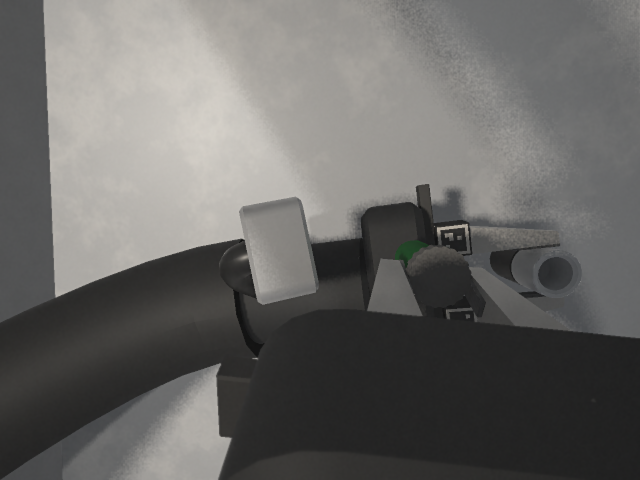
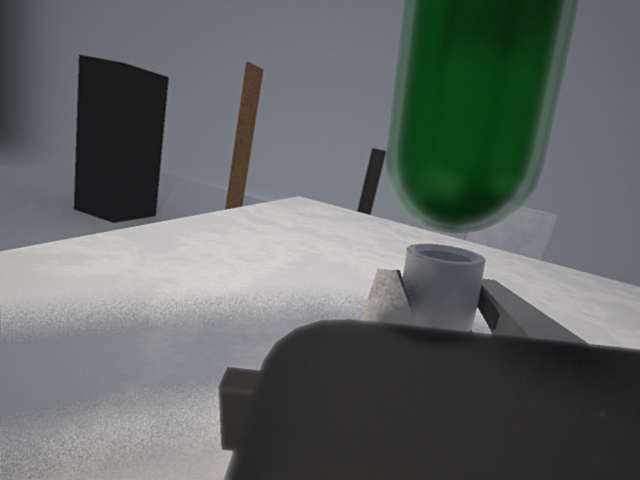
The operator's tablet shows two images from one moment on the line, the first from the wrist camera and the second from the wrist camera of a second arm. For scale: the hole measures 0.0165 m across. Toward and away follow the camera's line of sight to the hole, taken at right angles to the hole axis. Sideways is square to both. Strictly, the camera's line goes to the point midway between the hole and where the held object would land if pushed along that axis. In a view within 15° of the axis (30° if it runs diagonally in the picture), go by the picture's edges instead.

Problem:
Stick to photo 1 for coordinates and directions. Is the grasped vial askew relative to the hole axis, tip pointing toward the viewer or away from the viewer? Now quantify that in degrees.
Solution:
0°
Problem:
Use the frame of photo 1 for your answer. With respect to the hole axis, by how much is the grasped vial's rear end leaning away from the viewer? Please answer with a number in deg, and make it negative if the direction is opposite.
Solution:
0
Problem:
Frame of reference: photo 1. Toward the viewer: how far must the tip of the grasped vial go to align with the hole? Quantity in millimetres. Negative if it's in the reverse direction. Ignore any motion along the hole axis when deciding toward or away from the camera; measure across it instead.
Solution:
-73.4
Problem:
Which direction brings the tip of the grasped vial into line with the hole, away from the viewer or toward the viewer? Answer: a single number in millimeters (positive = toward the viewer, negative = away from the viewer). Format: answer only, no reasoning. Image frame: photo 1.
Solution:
-73.4
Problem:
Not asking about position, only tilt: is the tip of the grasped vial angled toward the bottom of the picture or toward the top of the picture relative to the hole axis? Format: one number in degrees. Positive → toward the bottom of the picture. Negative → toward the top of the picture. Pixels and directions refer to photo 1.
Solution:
0
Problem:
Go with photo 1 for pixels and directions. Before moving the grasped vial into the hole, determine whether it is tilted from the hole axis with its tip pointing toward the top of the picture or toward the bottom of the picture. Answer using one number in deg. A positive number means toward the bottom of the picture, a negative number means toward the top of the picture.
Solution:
0
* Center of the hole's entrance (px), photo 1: [557, 274]
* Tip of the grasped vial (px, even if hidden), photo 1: [410, 256]
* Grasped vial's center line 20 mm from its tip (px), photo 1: [420, 263]
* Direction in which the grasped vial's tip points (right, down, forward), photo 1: [0.05, -0.10, 0.99]
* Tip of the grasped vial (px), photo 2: [448, 229]
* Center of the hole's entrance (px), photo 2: [445, 252]
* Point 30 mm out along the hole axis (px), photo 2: [461, 154]
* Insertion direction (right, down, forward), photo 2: [-0.08, 0.97, 0.23]
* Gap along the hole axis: 20.3 mm
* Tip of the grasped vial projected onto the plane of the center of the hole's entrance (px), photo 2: [422, 388]
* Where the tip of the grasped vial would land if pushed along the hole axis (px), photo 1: [401, 250]
